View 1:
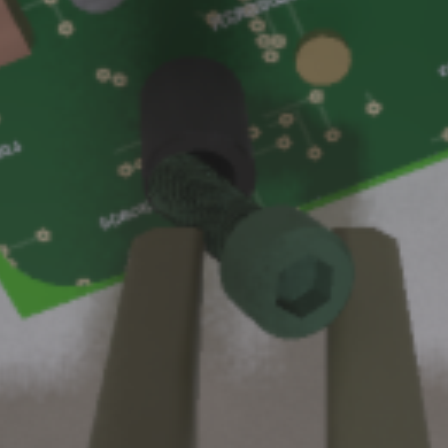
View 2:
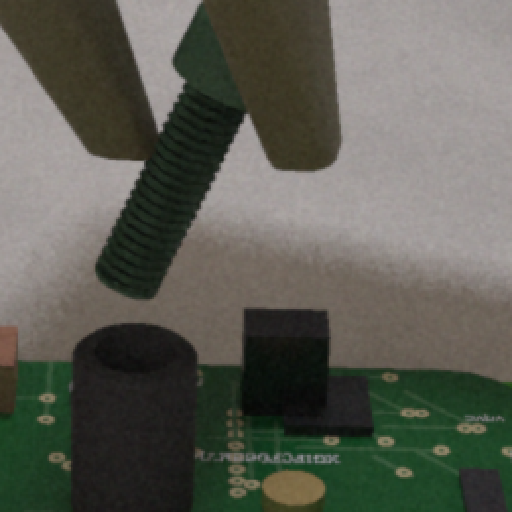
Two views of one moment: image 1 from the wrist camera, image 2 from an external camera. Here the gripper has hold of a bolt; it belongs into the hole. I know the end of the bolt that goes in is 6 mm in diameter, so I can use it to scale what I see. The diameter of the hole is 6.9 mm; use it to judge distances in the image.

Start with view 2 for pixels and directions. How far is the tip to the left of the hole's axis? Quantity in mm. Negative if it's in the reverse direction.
1.0
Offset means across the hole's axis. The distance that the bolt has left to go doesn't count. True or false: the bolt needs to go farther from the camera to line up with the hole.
False
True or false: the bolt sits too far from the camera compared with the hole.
True
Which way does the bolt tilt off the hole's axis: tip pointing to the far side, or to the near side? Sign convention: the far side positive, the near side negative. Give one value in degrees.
-3
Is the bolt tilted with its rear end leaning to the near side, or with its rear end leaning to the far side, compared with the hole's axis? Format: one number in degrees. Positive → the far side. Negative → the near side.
3
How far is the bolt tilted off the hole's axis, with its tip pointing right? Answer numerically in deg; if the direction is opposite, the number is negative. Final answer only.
-23
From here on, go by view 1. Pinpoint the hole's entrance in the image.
[199, 181]
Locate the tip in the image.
[177, 184]
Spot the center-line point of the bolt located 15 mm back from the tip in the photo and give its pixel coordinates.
[247, 240]
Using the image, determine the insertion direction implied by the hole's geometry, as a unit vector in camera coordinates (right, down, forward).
[-0.12, -0.52, 0.84]
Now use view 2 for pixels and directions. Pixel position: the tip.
[124, 281]
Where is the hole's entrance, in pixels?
[134, 352]
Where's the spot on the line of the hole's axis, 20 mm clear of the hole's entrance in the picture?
[139, 138]
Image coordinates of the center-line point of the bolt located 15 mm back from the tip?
[198, 132]
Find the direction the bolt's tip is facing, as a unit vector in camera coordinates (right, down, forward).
[-0.41, 0.85, 0.33]
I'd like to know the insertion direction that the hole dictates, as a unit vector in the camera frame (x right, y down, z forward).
[-0.02, 0.91, 0.41]
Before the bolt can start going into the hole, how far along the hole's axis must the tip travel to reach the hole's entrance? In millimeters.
4.8 mm
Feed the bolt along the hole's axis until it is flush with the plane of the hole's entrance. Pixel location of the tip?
[123, 331]
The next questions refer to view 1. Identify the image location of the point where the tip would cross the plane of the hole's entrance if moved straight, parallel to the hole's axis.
[175, 156]
